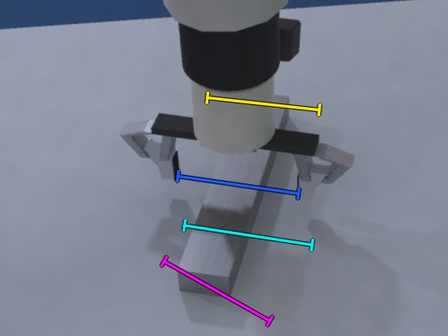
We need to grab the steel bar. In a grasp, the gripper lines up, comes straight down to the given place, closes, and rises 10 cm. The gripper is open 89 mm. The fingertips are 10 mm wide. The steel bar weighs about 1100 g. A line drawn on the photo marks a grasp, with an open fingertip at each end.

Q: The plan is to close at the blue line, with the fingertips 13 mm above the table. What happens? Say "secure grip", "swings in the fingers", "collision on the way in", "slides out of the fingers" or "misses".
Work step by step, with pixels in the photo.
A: Open fingertips: (177, 176) and (298, 193)
Way in: clear.
The fingers overlap it by 7 mm from their tips.
Width at the pads: 33 mm
Once gripped, the pads press on it head-on.
Weight: about 1100 g
Center of mass: (238, 185), 3 mm horizontally from the middle of where it's gripped
The pads can hold that.
Answer: secure grip
